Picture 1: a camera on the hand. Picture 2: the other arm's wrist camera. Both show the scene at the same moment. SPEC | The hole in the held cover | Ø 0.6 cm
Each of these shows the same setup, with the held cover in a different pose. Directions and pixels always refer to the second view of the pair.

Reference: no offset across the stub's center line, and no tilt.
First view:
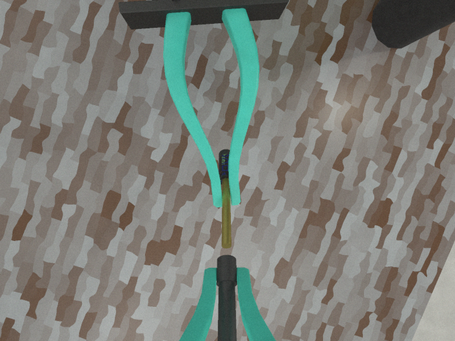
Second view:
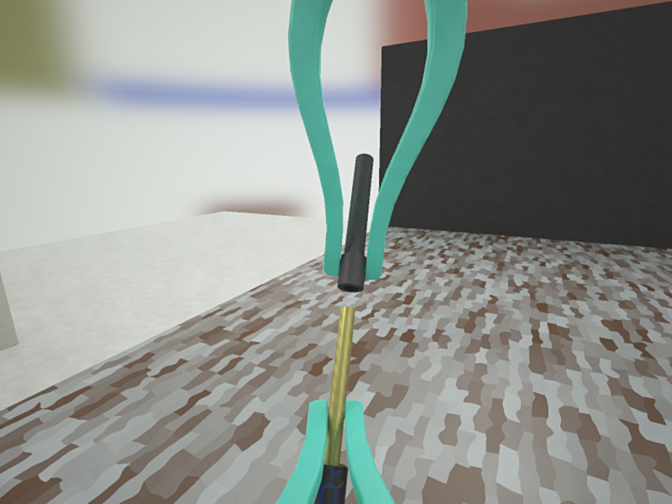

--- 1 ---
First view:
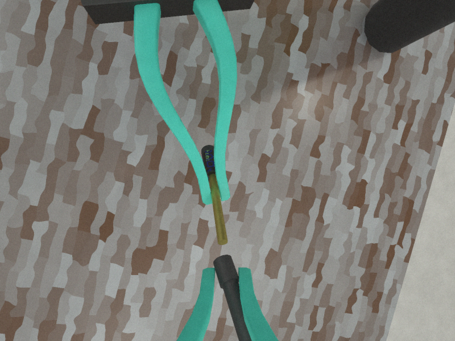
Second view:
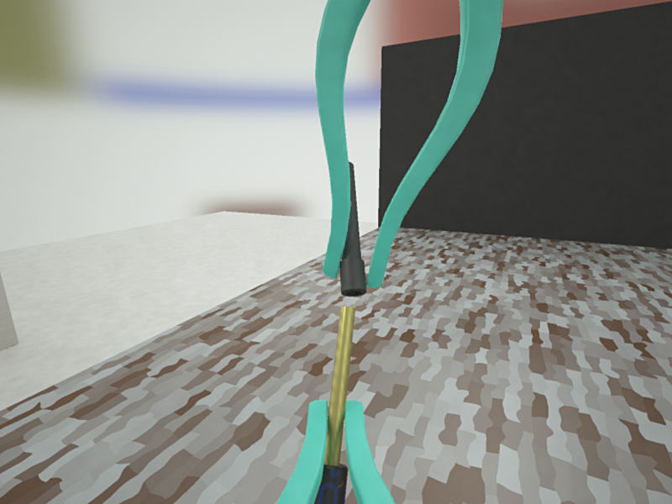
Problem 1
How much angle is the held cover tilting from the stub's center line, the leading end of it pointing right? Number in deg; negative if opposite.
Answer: +9.6
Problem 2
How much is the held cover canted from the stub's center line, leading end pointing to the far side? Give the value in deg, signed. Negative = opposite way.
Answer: -0.6
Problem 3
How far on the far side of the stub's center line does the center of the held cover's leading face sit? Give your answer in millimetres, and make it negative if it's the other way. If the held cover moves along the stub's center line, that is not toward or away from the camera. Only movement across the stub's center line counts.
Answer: +5
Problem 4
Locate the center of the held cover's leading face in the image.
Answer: (353, 293)
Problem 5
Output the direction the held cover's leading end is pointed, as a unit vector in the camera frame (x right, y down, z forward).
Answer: [0.05, 0.91, -0.41]
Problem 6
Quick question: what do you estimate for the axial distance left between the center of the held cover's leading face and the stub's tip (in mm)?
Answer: 7

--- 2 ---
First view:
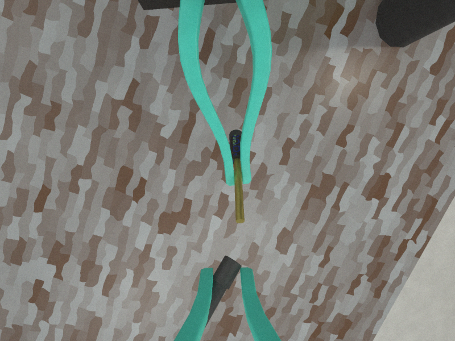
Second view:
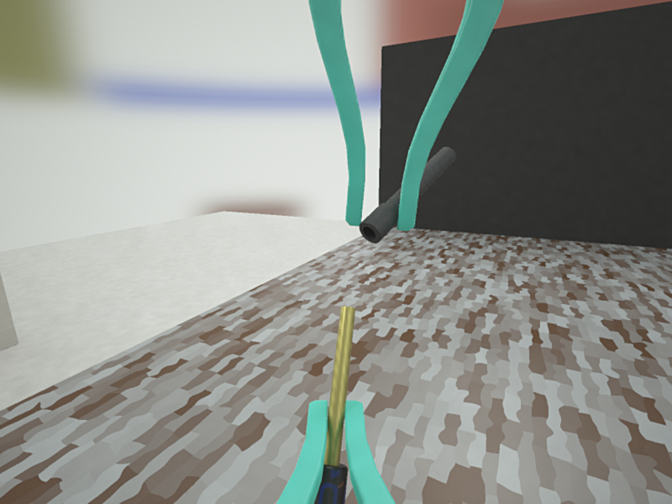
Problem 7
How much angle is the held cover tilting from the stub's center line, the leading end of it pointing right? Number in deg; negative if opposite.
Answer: -32.2
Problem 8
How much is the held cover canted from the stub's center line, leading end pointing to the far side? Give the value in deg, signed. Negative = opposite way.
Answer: -13.9
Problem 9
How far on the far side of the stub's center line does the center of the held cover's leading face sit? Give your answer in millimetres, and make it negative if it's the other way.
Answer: -9
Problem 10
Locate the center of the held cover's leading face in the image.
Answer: (369, 233)
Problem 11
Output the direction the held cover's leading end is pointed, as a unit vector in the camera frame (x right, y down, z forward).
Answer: [-0.63, 0.61, -0.47]
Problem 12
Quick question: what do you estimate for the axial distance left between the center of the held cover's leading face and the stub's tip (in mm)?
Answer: 27

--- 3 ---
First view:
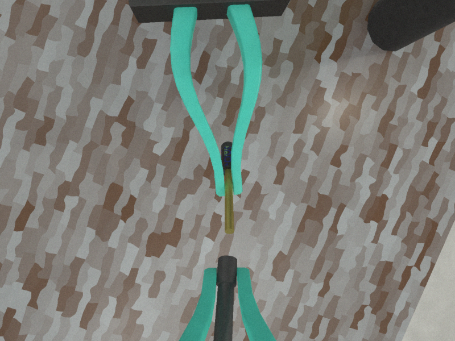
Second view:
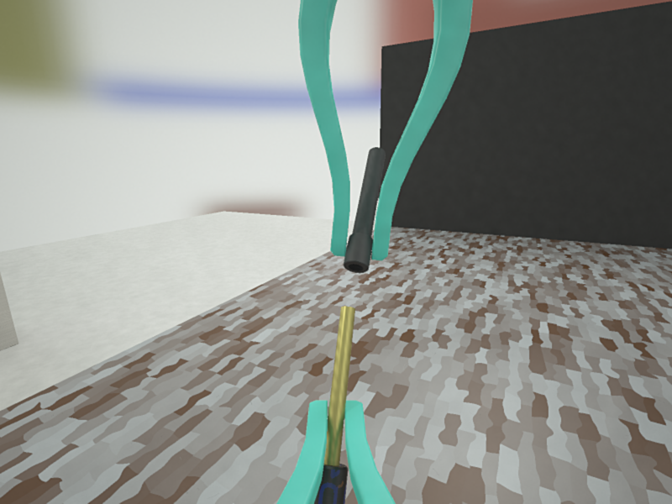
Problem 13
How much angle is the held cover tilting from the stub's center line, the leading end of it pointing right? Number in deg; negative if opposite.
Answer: -4.0
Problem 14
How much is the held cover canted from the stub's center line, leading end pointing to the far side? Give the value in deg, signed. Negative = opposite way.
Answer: -5.1
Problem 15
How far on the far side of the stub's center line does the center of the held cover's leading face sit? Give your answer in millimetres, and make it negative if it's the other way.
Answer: 0
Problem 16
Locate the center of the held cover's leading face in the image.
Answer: (355, 267)
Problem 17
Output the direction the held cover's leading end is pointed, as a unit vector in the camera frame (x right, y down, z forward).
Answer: [-0.19, 0.86, -0.47]
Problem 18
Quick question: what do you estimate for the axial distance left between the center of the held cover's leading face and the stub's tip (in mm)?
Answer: 17

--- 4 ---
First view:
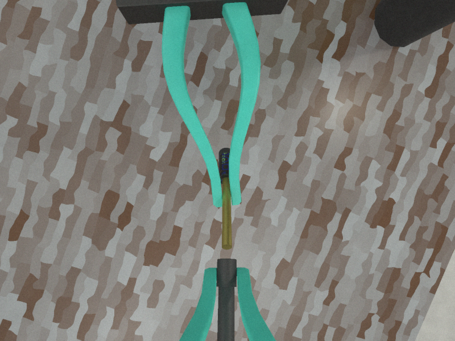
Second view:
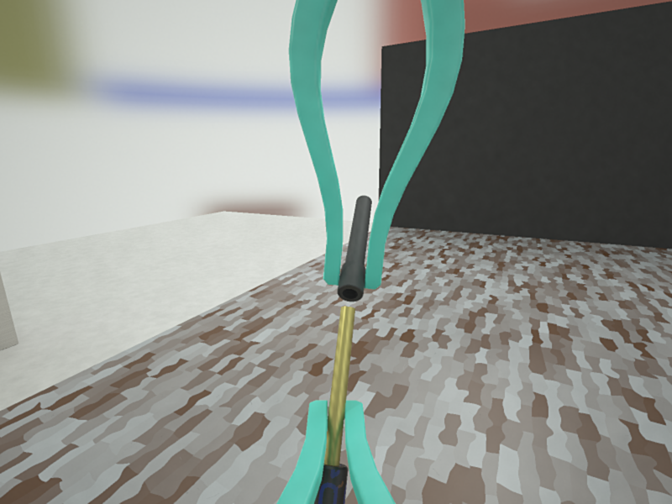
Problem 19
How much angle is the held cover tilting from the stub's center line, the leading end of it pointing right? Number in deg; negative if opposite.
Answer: -1.8
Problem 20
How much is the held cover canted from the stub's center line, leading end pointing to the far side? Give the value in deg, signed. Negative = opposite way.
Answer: -23.0
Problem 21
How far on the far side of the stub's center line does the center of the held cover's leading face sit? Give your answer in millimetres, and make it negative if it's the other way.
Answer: +2
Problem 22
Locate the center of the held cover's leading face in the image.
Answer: (350, 293)
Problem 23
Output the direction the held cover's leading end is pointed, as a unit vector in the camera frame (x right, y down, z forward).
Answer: [-0.14, 0.68, -0.72]
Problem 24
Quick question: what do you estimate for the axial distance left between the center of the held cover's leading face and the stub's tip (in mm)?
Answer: 6

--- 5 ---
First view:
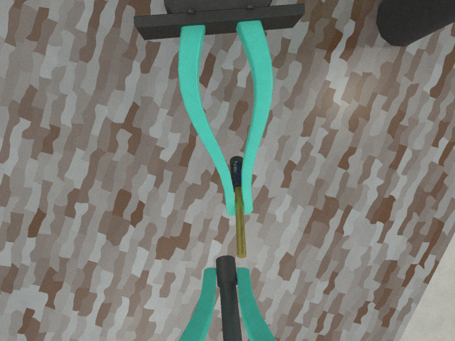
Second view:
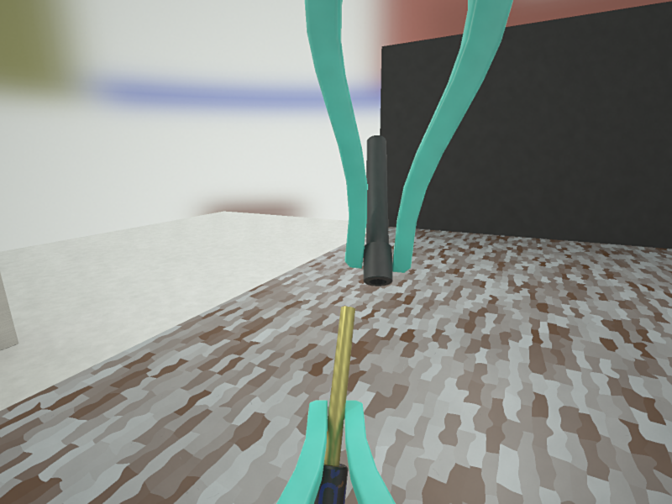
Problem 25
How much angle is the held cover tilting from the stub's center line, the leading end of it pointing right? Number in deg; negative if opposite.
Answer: +4.9
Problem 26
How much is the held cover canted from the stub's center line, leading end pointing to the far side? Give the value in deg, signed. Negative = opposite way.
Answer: 0.0
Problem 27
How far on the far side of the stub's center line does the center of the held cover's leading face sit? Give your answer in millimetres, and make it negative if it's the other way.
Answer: -13
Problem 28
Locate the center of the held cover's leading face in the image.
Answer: (377, 281)
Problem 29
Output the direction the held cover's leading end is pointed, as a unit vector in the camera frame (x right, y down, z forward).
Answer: [-0.04, 0.91, -0.40]
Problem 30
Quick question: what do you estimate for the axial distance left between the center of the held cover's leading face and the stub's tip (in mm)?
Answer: 7
